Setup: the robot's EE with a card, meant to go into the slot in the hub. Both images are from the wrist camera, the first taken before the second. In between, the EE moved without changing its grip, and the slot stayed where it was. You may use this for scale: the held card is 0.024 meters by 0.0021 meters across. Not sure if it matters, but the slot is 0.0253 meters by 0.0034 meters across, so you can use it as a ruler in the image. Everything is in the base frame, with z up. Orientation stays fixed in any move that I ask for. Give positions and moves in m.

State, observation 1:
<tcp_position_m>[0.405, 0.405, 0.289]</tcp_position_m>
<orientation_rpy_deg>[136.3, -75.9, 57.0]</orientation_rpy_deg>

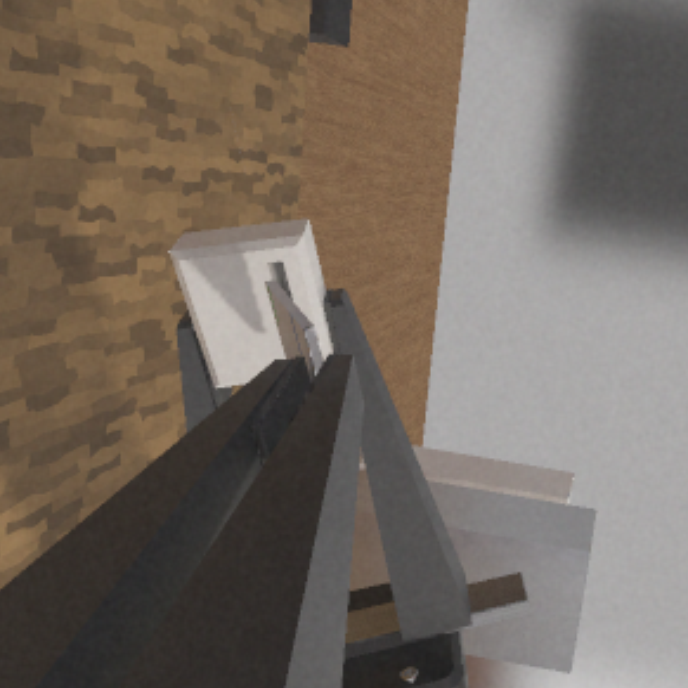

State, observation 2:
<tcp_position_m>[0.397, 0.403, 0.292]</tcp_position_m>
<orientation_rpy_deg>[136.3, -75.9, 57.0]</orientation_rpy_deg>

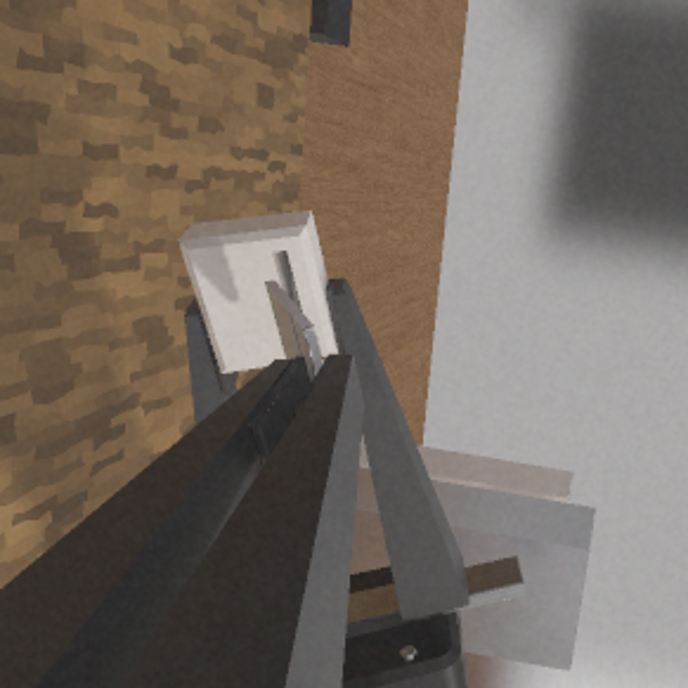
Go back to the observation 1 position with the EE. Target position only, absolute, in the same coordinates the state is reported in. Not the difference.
[0.405, 0.405, 0.289]
